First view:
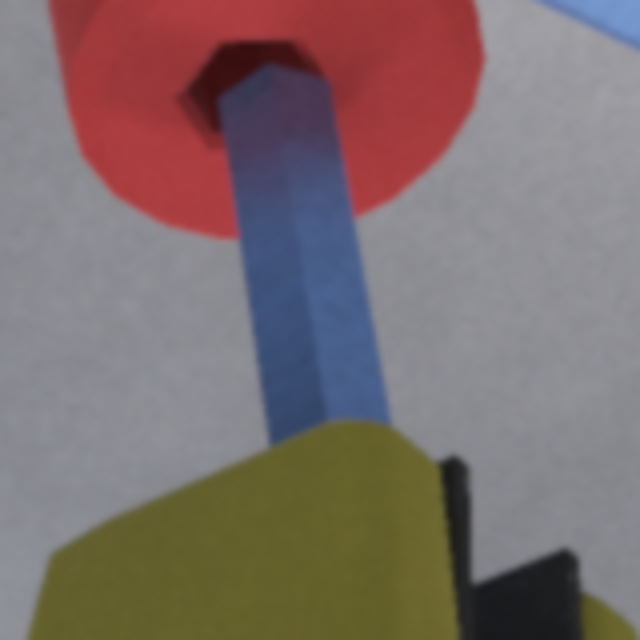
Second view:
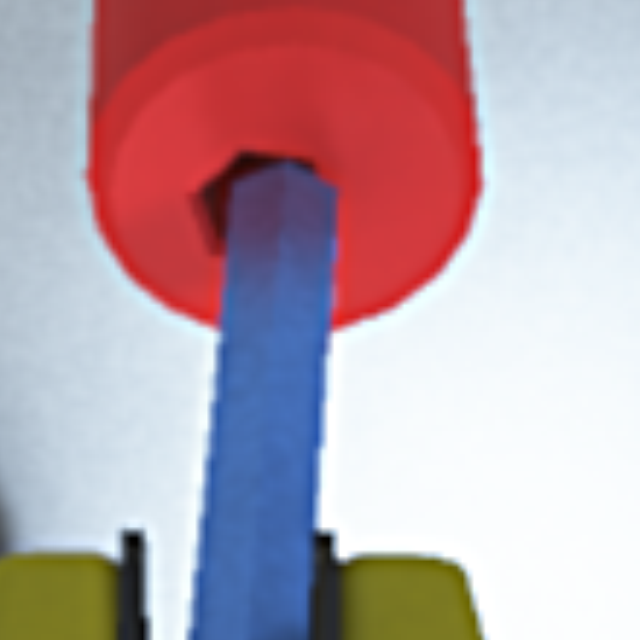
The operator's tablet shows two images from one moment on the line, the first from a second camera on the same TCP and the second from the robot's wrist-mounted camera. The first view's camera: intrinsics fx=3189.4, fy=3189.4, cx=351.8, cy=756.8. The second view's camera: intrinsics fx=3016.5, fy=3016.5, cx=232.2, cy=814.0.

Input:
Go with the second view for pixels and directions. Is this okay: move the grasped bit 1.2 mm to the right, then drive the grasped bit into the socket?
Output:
No. That move goes the wrong way. Swing the grasped bit's back end 4 degrees to the right, pivoting on its tip. Turn it 17 degrees anticlockwise, as seen from its back end. Shift the grasped bit 1.2 mm to the left. Then push it straight in.
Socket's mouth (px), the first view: (254, 94)
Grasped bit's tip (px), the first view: (277, 110)
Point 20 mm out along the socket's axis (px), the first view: (330, 405)
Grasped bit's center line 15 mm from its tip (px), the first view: (313, 329)
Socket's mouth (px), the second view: (260, 208)
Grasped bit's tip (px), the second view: (285, 206)
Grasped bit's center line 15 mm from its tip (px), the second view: (269, 407)
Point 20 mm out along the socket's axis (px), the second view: (268, 475)
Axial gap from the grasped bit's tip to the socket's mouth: 0.3 mm
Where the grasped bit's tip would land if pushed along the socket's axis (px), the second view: (285, 202)
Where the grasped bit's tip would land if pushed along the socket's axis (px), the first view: (276, 105)
